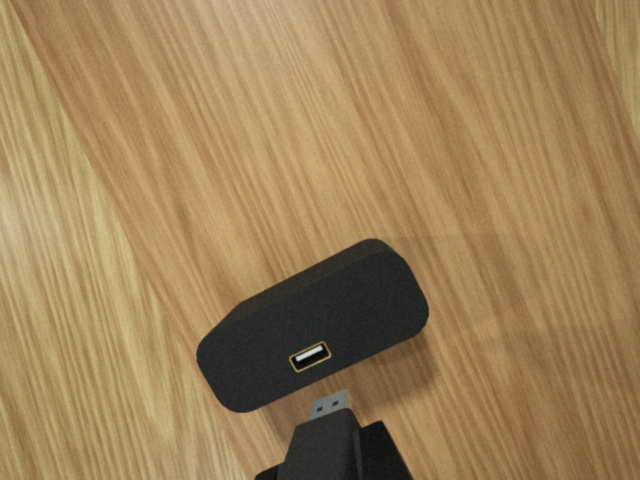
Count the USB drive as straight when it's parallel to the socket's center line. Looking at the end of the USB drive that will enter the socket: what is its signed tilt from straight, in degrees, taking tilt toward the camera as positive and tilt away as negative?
3°
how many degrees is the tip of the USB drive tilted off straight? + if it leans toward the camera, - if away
+3°
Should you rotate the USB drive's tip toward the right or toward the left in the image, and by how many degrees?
Toward the left, 6°
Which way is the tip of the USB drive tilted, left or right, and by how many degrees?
Right, 6 degrees
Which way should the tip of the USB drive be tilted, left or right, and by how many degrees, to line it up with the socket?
Left, 6 degrees
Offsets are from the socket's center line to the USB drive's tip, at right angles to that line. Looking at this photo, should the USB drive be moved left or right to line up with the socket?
It should be moved left.
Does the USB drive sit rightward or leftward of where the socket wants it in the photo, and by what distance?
Rightward, 9.0 mm
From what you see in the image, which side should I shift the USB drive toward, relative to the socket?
The left
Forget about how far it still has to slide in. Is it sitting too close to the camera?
No
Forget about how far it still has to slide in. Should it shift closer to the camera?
Yes
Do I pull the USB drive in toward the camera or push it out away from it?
Pull it in toward the camera, 9.3 mm.
